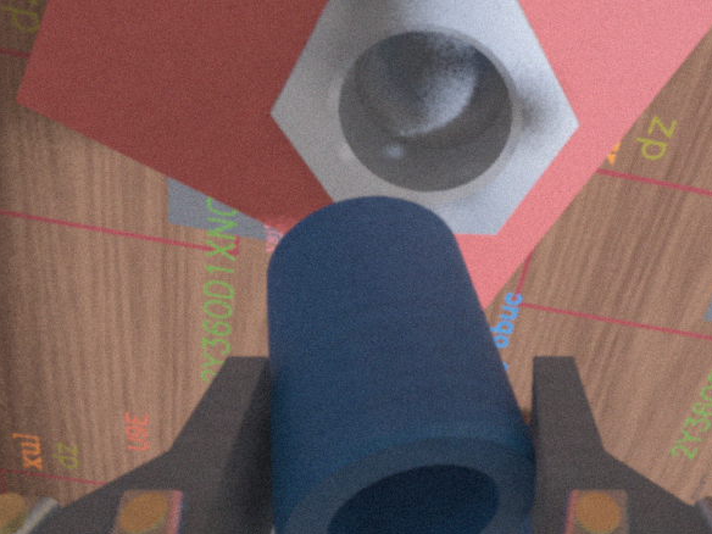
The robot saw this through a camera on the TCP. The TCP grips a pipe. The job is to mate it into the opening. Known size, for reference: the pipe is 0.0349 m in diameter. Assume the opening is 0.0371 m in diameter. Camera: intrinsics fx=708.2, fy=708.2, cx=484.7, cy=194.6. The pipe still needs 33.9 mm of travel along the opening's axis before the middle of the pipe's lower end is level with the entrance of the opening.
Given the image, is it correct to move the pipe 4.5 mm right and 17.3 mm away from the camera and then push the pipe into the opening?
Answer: No. That move goes the wrong way. Tilt the pipe's tail end 16.3° left and 2.4° towards the camera, pivoting on its leading end. Shift the pipe 4.5 mm right and 17.3 mm towards the camera. Then slide it straight in.
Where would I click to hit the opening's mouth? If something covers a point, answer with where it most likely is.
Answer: [424, 119]
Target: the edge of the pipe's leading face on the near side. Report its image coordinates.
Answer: [384, 196]
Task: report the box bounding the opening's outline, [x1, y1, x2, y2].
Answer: [337, 34, 512, 195]
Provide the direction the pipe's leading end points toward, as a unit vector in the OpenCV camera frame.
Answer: [-0.26, -0.56, 0.78]
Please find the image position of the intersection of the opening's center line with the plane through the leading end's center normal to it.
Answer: [410, 199]
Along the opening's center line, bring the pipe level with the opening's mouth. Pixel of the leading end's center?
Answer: [389, 185]
